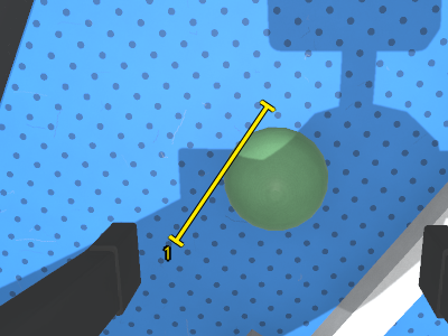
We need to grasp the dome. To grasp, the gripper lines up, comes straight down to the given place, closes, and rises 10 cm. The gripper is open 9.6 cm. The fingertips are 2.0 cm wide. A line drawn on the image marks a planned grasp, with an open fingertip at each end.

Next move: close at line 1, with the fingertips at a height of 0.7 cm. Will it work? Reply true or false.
false
